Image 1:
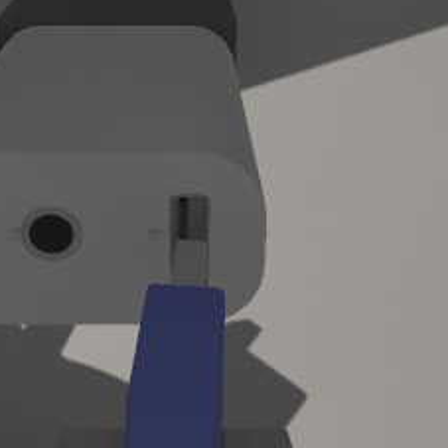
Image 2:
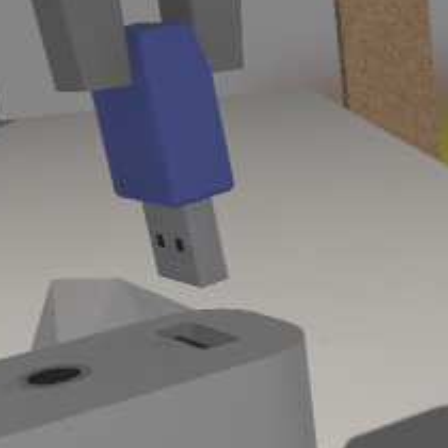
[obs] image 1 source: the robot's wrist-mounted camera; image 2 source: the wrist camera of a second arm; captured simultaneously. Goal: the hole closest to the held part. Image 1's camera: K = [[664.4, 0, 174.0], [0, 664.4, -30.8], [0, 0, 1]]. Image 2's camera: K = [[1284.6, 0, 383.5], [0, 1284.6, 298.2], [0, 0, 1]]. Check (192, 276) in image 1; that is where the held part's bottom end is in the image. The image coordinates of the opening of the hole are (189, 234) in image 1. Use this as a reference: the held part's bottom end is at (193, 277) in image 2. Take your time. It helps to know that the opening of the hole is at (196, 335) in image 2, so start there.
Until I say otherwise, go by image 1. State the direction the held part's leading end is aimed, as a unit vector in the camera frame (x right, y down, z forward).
[0.09, -0.24, 0.97]
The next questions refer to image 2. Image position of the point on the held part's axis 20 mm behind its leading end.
(161, 134)
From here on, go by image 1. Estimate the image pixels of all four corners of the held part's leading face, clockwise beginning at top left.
(176, 238), (208, 240), (207, 312), (176, 310)
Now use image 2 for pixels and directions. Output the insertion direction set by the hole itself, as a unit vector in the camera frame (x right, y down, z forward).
[0.09, 0.96, 0.26]
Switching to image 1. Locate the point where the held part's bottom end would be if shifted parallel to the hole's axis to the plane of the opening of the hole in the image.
(190, 238)
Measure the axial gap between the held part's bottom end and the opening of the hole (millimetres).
8.5 mm
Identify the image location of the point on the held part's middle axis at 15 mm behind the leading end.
(183, 362)
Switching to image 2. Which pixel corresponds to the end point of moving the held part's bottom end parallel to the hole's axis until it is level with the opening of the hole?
(200, 336)
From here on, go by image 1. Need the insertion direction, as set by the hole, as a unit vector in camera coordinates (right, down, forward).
[0.00, -0.25, 0.97]
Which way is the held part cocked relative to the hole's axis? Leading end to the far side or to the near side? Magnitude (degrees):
0 deg
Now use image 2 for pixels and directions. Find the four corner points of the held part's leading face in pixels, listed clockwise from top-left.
(157, 276), (185, 266), (229, 278), (201, 288)
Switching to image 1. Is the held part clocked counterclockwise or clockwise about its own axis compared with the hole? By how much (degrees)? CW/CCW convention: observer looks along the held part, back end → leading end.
0 deg
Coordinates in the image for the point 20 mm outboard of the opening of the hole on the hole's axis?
(192, 335)
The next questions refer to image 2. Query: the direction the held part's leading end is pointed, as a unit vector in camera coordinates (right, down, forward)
[0.16, 0.94, 0.31]
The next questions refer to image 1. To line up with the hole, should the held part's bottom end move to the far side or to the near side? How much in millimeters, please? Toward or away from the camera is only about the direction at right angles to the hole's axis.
near side, 0.7 mm
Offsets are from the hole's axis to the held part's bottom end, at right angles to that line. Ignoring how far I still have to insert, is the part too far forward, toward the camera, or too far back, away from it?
It's too far back.
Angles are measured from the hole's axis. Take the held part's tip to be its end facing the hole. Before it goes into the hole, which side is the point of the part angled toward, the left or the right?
It's angled toward the right.
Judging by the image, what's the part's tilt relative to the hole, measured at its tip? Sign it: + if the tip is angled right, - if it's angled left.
5°
